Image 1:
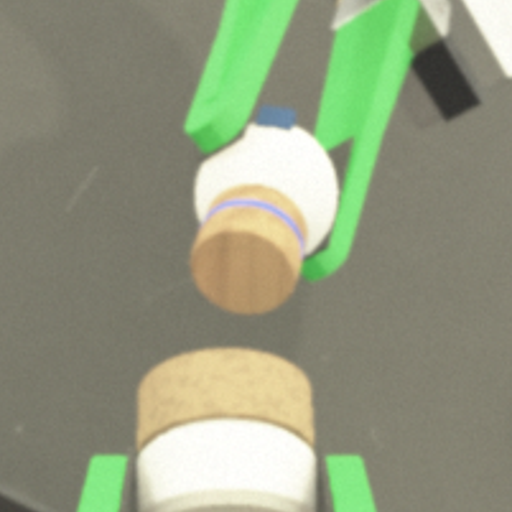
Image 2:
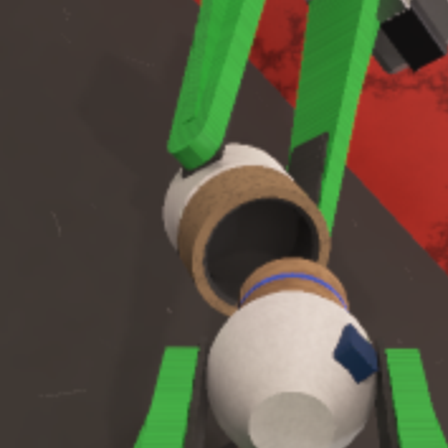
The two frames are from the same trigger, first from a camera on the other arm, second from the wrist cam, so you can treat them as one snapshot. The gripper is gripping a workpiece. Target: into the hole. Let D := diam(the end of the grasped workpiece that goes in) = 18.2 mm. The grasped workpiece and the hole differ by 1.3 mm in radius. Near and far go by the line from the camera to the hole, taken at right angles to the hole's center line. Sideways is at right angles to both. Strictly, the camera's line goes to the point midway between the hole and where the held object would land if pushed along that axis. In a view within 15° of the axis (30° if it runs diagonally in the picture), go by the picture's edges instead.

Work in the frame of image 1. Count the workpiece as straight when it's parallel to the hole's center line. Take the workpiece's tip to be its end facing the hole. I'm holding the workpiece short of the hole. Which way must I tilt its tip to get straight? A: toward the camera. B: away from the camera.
B
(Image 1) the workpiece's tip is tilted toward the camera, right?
yes
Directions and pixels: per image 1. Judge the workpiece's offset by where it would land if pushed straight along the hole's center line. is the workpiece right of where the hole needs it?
yes
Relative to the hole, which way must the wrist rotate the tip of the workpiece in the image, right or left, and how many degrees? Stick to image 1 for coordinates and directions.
Right, 12.4 degrees
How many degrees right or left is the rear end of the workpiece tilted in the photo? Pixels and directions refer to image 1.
12.4° right.
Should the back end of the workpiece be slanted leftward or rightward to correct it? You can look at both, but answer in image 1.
It should be slanted leftward.
